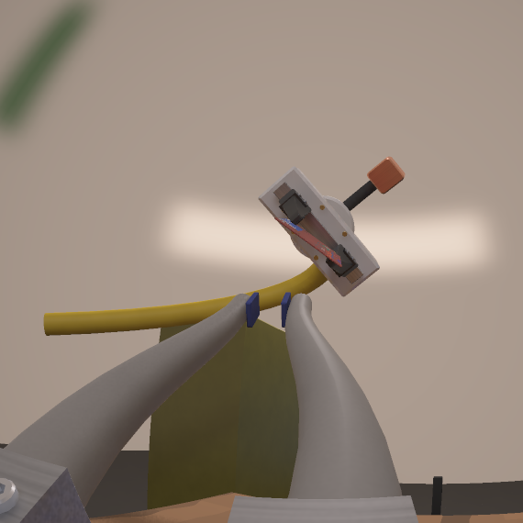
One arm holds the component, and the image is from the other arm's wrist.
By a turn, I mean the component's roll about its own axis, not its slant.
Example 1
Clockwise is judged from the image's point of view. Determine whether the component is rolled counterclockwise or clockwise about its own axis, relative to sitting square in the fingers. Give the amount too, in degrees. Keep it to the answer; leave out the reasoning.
counterclockwise, 13 deg

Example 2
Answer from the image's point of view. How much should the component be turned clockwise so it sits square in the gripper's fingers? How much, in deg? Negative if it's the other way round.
13

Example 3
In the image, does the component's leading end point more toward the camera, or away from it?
toward

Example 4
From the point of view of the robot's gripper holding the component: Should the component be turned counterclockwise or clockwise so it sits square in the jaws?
counterclockwise
